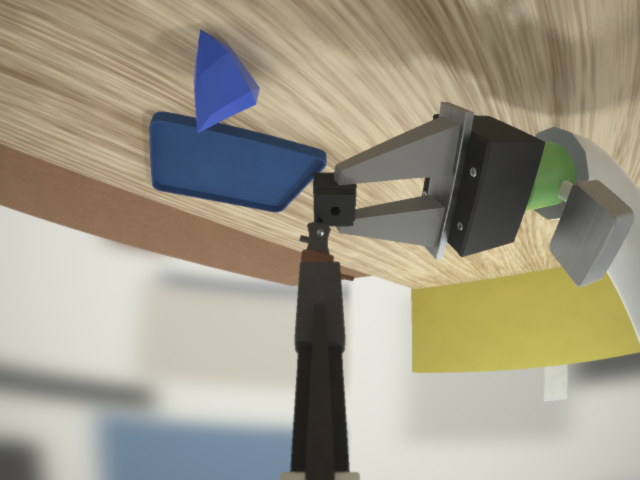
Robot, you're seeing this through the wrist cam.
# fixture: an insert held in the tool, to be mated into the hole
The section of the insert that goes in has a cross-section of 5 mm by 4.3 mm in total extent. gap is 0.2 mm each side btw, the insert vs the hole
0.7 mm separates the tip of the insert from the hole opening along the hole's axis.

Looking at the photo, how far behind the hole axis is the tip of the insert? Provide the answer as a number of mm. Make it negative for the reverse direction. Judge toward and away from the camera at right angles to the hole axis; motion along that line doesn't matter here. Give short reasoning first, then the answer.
Tip at (319, 221), hole at (335, 211)
Gap along the axis ≈ 0.7 mm
Pushed straight in, it lands at (319, 221)
Its miss has a component of 9.2 px away from the viewer
Scale that way ≈ 1.77 px/mm
Offset = 9.2 / 1.77 = 5.2 mm
Final answer: 5.2
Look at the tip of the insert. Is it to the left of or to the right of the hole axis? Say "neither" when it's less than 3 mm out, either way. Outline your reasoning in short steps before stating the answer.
Tip at (319, 221), hole at (335, 211)
Gap along the axis ≈ 0.7 mm
Pushed straight in, it lands at (319, 221)
Its miss has a component of 16.5 px to the left
Scale that way ≈ 2.08 px/mm
Offset = 16.5 / 2.08 = 7.9 mm
Final answer: Left
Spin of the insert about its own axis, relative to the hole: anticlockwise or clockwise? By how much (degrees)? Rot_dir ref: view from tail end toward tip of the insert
Clockwise, 16°
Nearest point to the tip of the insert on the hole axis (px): (335, 211)
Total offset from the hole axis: 9.5 mm
